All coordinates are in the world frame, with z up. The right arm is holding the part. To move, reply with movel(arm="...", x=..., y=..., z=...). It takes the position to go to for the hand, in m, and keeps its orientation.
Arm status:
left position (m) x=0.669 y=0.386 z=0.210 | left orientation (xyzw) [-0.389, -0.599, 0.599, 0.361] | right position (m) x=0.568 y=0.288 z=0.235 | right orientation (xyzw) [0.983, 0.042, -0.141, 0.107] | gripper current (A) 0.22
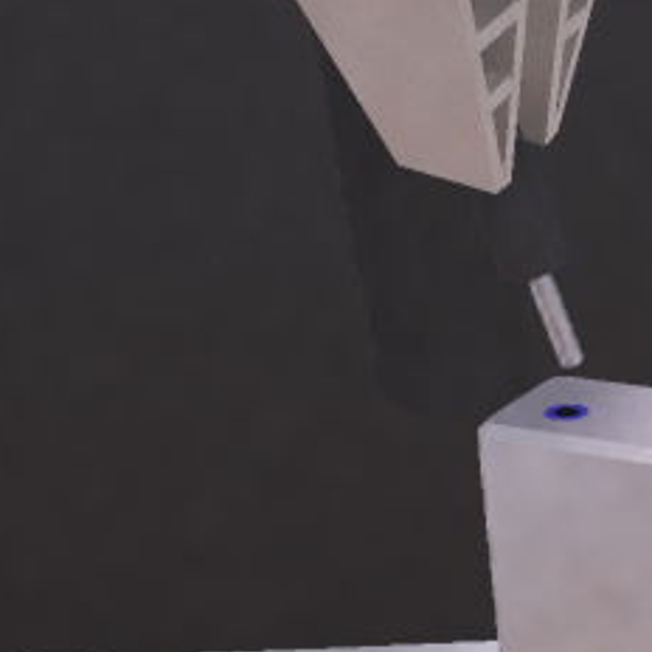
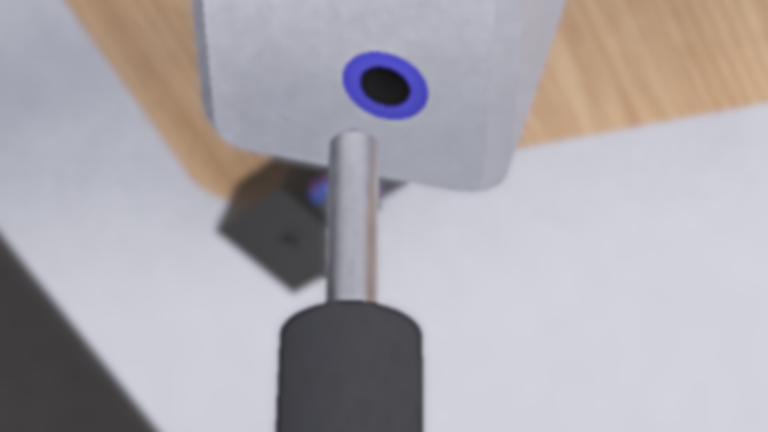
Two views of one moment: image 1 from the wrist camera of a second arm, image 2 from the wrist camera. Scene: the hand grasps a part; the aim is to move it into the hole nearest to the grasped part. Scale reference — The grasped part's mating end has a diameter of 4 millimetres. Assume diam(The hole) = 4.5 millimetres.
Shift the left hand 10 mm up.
movel(arm="left", x=0.669, y=0.386, z=0.220)
